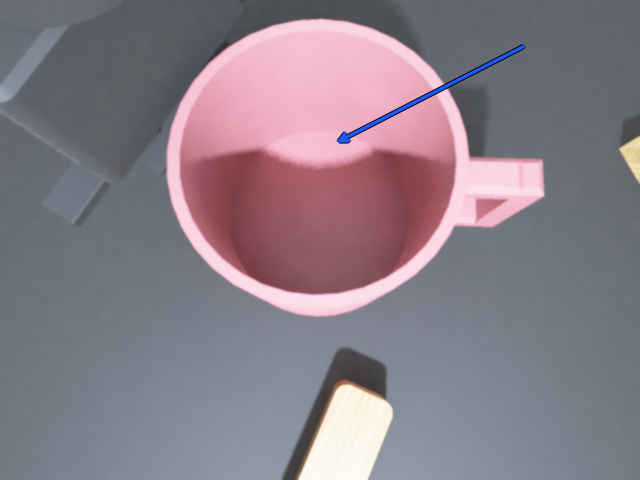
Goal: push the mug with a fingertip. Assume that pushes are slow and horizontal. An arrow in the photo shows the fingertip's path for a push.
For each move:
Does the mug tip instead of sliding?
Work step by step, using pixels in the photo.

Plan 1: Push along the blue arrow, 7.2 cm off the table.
Center of mass: [333, 199]
Path: [523, 46] to [339, 140]
The push is 7.2 cm up, and the edge of the base is 4.8 cm past the center of mass.
Tipping takes table friction over about 0.7, and most tables have less.
Answer: No.
